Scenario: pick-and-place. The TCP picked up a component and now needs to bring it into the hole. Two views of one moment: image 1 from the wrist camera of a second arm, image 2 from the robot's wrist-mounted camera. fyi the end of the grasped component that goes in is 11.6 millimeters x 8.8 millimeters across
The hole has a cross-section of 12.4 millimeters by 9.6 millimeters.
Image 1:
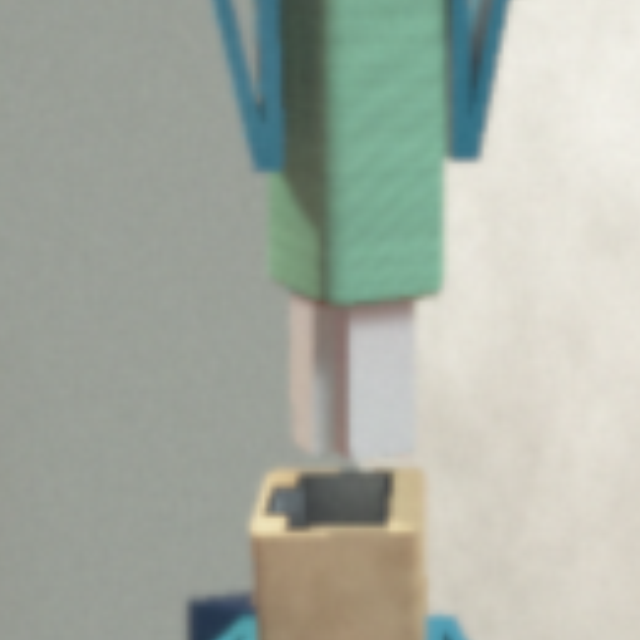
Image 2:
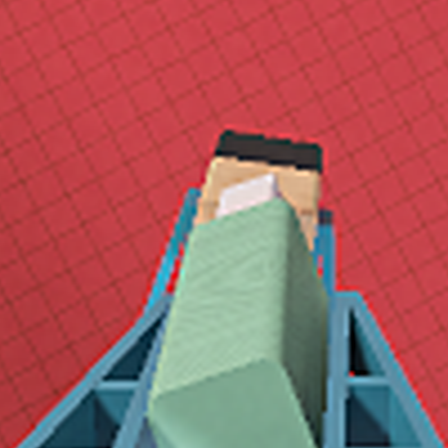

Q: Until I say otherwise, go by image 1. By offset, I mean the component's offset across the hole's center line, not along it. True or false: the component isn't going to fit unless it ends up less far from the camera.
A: True
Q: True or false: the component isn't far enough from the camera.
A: False
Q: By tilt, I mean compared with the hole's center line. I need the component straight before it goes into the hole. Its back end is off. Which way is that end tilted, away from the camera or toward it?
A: Away from the camera.
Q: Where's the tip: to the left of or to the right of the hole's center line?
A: Right
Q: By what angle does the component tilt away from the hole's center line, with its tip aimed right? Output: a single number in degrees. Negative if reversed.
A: -2
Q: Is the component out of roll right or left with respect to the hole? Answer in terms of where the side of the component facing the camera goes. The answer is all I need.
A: Right
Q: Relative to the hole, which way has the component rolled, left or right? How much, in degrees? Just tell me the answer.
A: Right, 29°
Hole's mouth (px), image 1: (341, 499)
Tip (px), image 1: (356, 441)
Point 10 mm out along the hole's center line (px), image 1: (337, 395)
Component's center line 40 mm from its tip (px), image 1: (353, 16)
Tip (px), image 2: (264, 223)
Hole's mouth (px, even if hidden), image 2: (249, 265)
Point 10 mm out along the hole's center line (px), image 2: (242, 299)
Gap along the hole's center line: 3.0 mm
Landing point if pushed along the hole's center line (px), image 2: (265, 214)
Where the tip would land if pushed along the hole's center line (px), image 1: (357, 471)
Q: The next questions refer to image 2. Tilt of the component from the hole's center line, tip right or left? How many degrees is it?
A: Left, 1°
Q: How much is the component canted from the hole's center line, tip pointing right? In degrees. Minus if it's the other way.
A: -1
